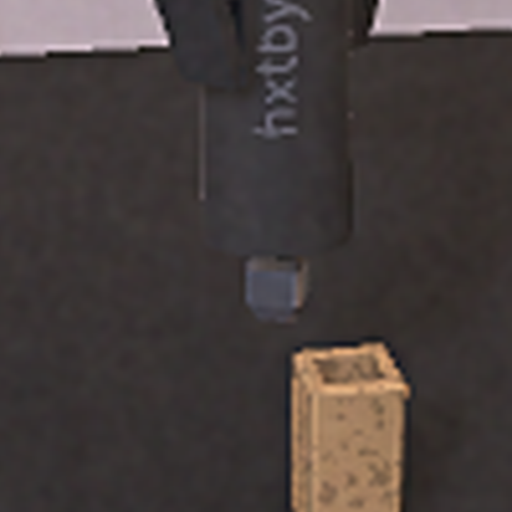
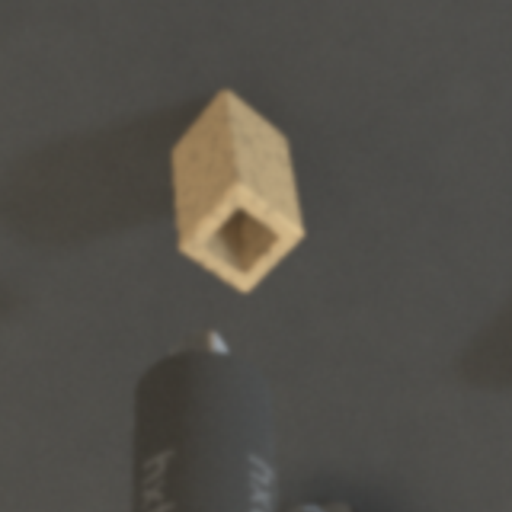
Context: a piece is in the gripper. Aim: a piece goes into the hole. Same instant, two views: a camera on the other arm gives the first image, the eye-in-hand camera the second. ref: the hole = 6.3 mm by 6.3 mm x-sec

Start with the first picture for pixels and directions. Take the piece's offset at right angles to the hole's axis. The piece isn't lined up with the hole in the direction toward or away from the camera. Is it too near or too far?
Too far
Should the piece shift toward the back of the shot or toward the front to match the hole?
Toward the front
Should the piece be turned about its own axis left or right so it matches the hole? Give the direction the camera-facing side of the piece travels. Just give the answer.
right
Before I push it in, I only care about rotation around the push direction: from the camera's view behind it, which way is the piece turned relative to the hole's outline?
Clockwise
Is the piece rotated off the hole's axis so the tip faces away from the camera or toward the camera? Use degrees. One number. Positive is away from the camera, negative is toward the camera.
-4.1
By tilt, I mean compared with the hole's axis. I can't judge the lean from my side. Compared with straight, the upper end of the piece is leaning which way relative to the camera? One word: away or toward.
away
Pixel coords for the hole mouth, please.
[349, 367]
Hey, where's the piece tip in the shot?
[277, 314]
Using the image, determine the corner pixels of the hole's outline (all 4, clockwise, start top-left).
[312, 357], [371, 352], [386, 378], [325, 384]
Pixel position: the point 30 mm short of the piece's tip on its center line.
[273, 41]
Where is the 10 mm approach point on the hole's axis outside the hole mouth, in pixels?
[351, 278]
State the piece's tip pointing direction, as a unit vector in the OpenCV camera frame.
[0.06, 0.96, 0.26]
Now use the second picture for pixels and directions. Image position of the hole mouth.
[241, 242]
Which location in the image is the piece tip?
[202, 342]
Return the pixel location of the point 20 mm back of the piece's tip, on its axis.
[204, 476]
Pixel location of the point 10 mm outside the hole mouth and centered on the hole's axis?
[249, 304]
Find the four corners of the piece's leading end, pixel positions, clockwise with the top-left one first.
[180, 337], [209, 326], [223, 347], [195, 358]
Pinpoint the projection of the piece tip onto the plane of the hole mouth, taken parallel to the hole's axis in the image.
[201, 339]
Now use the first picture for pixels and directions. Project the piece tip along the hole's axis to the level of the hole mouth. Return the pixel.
[277, 319]
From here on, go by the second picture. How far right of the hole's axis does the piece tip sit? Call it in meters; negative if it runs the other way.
-0.006
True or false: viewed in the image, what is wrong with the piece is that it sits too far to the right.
False
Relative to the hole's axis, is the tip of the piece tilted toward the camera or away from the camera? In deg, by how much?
toward, 2.9°
